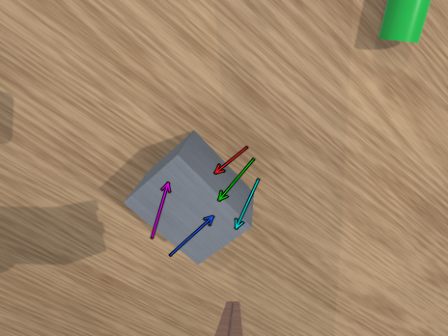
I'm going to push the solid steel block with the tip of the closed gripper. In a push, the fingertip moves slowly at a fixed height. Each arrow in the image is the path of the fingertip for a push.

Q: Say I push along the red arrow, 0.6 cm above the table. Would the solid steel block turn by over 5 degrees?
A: No
